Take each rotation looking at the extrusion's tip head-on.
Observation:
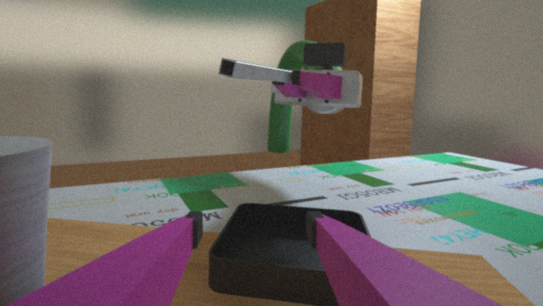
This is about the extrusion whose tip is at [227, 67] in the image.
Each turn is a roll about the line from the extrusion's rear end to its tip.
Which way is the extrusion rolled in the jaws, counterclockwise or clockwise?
clockwise
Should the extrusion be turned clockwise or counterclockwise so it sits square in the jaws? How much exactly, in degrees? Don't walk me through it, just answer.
counterclockwise, 13 deg
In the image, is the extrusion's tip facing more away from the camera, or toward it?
toward
